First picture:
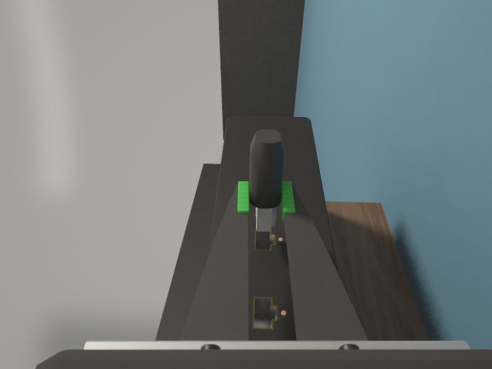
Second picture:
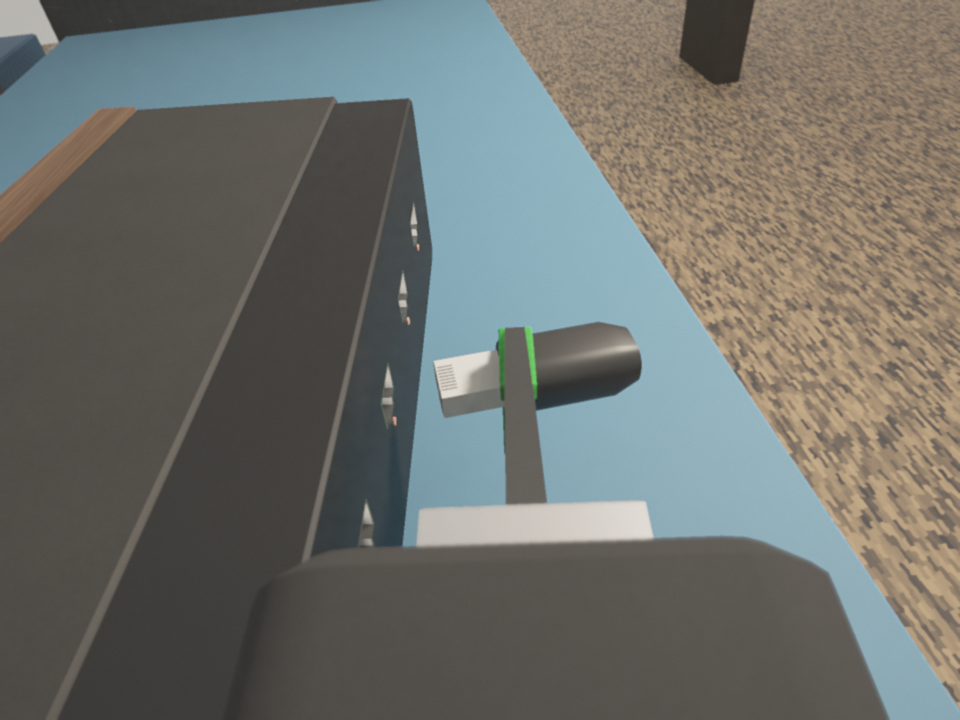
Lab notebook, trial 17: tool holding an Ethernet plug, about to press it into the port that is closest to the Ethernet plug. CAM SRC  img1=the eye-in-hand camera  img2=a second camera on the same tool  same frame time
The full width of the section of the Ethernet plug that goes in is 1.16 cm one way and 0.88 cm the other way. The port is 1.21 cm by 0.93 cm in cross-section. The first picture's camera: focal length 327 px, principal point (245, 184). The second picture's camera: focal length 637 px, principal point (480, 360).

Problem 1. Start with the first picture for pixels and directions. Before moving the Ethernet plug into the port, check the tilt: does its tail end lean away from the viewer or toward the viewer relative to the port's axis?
away

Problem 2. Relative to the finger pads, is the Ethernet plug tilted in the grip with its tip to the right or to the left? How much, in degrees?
1° left

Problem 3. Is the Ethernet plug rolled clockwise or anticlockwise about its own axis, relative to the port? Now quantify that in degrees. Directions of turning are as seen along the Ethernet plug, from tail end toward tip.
2° anticlockwise

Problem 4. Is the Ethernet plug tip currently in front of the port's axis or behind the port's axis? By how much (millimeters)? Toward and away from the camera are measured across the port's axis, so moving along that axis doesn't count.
0.7 mm behind

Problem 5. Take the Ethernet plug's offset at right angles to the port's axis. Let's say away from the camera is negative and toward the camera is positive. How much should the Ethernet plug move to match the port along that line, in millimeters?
+0.7 mm
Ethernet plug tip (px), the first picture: (263, 223)
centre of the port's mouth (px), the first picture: (263, 239)
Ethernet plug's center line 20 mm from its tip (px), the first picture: (265, 188)
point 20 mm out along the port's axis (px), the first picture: (264, 213)
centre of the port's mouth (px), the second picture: (387, 395)
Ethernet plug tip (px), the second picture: (438, 389)
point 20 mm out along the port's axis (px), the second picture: (476, 391)
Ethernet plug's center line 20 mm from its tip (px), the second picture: (525, 373)
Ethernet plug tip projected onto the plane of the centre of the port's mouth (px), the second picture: (387, 391)
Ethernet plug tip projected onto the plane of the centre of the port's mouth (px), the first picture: (262, 238)
